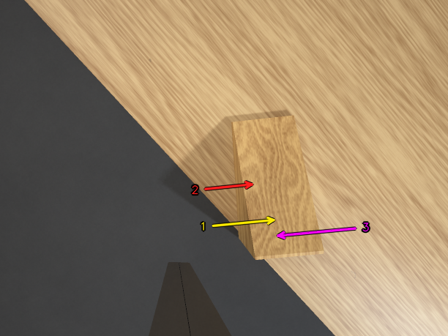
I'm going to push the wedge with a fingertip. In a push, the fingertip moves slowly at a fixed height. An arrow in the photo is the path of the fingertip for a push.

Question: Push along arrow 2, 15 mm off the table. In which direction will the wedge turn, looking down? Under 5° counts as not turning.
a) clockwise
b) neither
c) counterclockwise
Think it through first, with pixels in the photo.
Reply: The push goes from (205, 189) to (251, 184).
In the photo, it goes mostly right.
The center of mass is at (271, 199).
The push's line passes above the center of mass.
Pushing right, above the center of mass, turns it clockwise.
Answer: a
